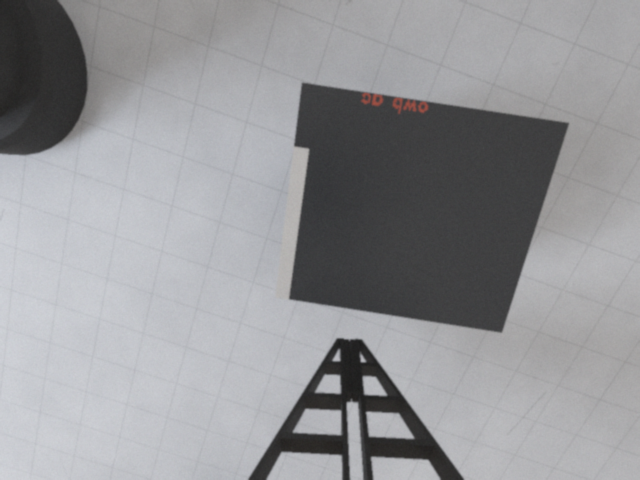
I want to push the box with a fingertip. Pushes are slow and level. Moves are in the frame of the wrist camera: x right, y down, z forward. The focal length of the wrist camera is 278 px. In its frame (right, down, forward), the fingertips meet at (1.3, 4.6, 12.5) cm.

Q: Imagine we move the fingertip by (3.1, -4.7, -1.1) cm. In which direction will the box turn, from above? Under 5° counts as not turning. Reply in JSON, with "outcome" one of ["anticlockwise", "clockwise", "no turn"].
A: {"outcome": "anticlockwise"}

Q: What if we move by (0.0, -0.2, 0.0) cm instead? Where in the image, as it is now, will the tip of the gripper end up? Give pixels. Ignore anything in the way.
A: (349, 337)
